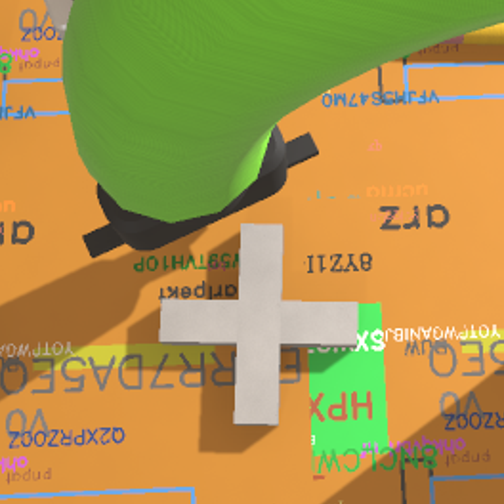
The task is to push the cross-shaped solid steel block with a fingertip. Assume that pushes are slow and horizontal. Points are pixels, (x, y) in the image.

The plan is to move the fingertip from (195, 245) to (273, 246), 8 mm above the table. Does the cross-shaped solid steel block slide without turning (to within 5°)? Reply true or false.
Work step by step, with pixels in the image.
In the image, it goes mostly right.
The center of mass is at (259, 323).
The push's line passes above the center of mass.
Pushing right, above the center of mass, turns it clockwise.
Answer: false
